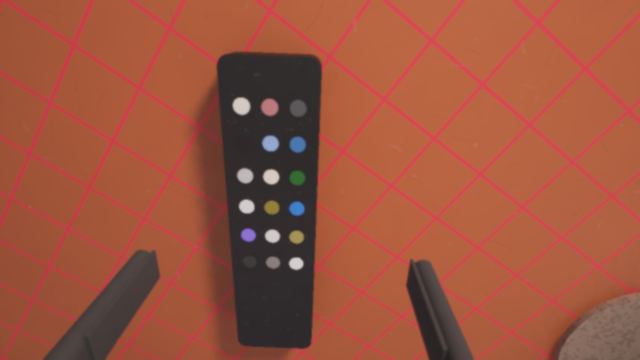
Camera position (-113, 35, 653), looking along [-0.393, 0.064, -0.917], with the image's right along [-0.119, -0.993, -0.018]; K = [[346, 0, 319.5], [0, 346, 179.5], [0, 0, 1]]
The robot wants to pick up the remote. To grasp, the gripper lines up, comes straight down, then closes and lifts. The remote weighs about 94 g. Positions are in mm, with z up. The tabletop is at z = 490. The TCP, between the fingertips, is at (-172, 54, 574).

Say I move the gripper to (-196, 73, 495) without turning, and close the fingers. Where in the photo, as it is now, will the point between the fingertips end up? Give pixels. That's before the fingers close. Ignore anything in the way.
(272, 211)

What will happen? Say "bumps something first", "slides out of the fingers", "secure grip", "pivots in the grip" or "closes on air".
secure grip
